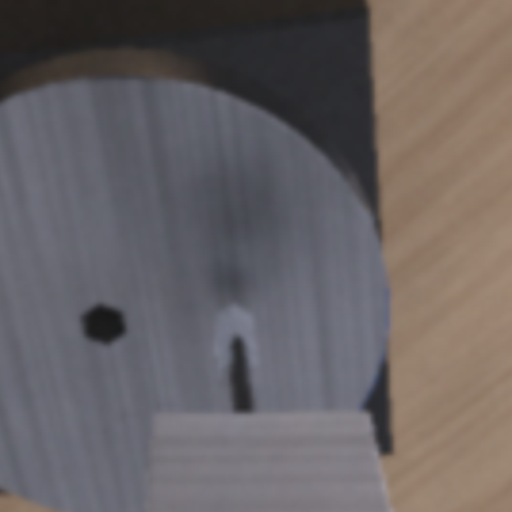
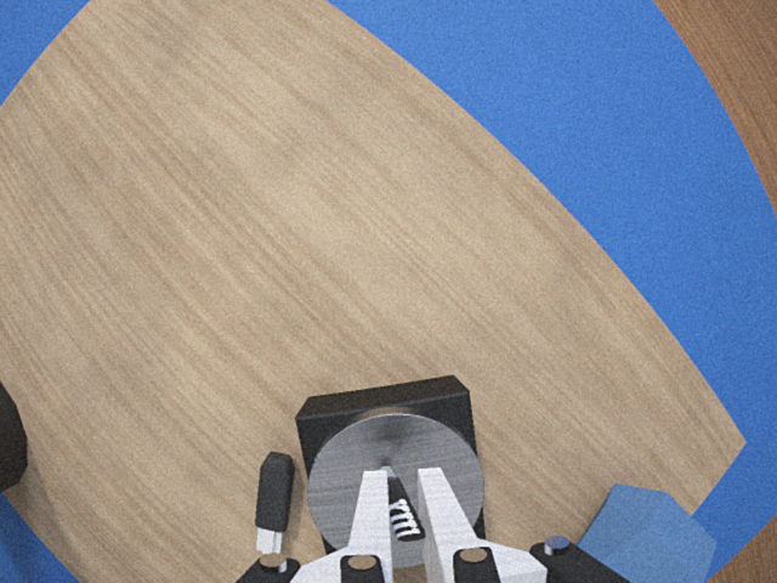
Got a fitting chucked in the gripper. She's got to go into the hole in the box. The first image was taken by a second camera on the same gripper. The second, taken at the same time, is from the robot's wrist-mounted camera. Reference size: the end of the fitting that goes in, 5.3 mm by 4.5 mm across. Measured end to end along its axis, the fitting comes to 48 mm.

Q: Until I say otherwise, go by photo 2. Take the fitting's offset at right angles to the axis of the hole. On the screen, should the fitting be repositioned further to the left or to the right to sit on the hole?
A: It should be repositioned further to the right.
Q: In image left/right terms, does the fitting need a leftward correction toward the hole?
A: No
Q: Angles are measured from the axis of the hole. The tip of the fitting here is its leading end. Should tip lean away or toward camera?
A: toward
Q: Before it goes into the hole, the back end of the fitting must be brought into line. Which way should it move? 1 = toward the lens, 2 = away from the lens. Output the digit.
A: 2
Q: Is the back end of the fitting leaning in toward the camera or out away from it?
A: toward
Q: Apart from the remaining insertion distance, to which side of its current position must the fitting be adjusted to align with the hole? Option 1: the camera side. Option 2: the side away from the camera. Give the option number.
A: 2
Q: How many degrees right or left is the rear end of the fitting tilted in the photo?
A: 6.7° right.
